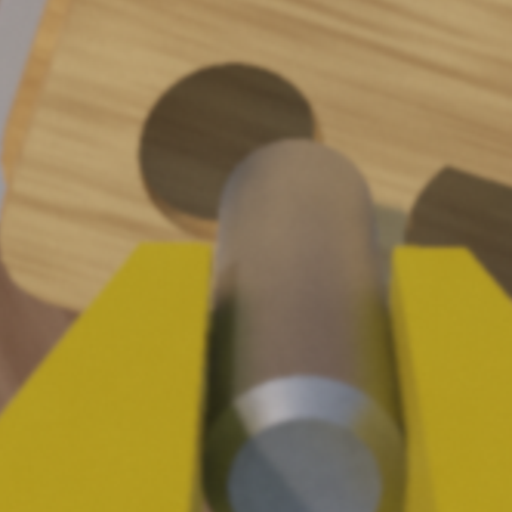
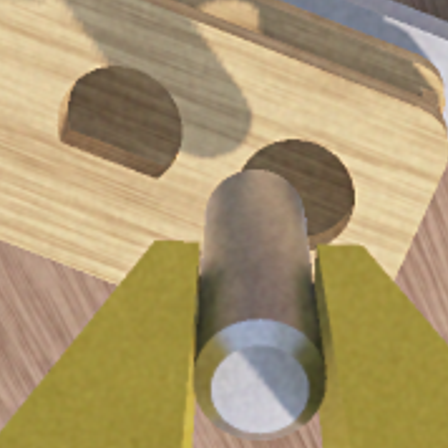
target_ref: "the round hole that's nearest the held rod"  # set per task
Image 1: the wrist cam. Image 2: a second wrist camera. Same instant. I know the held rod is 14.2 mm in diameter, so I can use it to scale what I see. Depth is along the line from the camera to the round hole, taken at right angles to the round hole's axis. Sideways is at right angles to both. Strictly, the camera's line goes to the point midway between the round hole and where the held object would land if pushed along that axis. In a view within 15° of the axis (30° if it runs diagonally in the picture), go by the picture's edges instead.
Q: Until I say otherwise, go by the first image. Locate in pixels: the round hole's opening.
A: [231, 153]
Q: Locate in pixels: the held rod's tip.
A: [296, 206]
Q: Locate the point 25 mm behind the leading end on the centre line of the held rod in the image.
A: [299, 310]
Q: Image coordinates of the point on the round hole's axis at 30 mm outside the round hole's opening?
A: [267, 257]
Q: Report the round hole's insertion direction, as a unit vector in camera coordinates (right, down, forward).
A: [-0.11, -0.32, 0.94]
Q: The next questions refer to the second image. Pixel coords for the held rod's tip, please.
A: [254, 212]
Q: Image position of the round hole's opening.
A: [294, 196]
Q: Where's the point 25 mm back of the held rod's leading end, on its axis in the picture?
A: [256, 278]
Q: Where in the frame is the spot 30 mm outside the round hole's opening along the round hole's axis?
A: [276, 275]
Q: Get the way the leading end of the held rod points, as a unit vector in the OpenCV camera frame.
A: [0.01, -0.35, 0.94]
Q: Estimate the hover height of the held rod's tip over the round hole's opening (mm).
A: 11.8
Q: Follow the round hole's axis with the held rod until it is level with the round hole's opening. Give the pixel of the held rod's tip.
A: [263, 184]
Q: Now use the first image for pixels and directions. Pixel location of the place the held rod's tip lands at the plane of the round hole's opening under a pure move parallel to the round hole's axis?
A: [280, 168]
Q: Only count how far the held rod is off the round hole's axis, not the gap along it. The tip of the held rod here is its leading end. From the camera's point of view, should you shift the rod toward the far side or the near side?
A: The near side
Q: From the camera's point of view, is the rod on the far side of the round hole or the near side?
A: The far side
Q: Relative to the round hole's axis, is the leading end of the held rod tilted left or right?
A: right
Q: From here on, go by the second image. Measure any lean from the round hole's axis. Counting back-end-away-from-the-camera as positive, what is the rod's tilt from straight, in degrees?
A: -3.1 degrees
